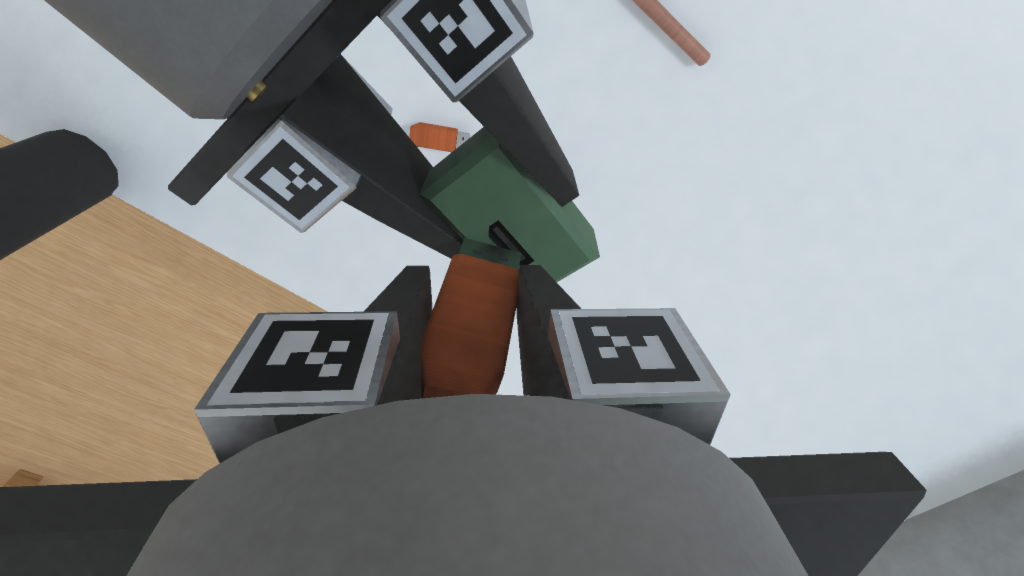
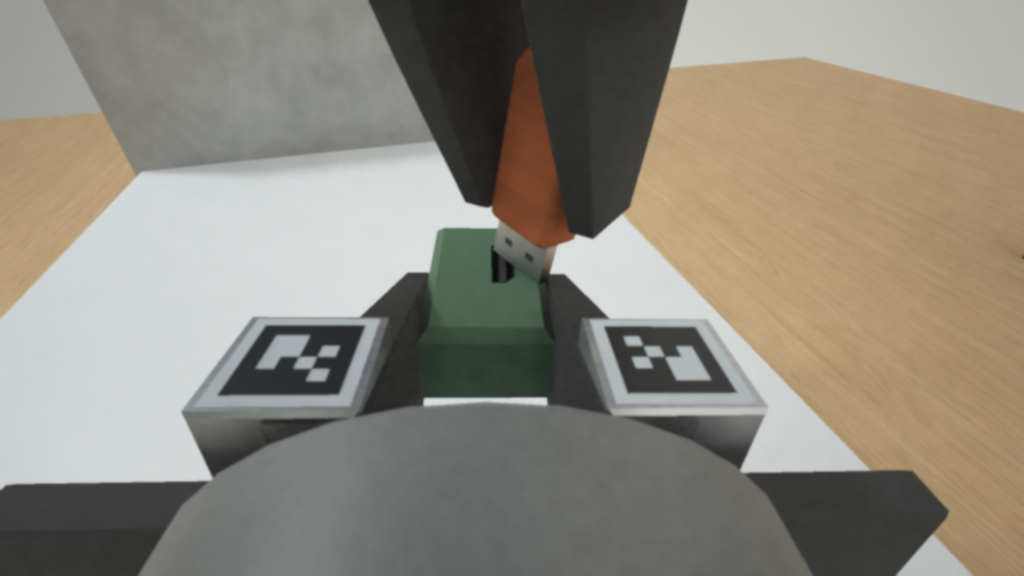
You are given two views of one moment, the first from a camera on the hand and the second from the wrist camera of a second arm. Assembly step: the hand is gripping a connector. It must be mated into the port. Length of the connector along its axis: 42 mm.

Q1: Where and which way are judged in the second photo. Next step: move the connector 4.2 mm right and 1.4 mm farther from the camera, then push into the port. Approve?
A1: Not yet. That move goes the wrong way. Swing the connector's back end 8° left, pivoting on its leading end. Twist it 38° clockwise, as seen from its back end. Shift the connector 4.2 mm left and 1.4 mm farther from the camera. Then push it straight in.
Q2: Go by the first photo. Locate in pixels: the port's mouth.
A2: (509, 246)
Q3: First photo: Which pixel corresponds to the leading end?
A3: (491, 251)
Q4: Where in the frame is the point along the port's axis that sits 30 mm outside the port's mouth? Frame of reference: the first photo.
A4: (504, 330)
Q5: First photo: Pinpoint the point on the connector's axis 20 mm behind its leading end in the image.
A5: (475, 310)
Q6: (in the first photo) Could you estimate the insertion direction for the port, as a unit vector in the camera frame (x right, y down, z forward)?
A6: [0.02, -0.60, 0.80]
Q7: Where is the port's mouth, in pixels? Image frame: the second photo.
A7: (502, 263)
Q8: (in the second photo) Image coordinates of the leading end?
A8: (522, 264)
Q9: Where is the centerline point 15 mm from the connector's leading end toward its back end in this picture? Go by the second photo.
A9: (538, 198)
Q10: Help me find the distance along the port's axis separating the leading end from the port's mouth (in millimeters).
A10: 0.8
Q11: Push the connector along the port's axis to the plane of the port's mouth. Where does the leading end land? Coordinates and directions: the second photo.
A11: (522, 267)
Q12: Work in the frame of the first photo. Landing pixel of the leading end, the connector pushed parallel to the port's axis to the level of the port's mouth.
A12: (491, 250)
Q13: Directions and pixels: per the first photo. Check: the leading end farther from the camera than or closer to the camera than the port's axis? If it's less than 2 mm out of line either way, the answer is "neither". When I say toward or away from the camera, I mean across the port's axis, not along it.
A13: neither
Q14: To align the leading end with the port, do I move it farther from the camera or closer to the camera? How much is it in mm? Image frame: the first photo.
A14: 1.6 mm closer
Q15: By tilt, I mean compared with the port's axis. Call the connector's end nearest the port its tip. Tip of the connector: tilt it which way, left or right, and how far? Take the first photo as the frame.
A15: 6° to the left
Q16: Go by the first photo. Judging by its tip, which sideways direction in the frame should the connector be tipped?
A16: Left
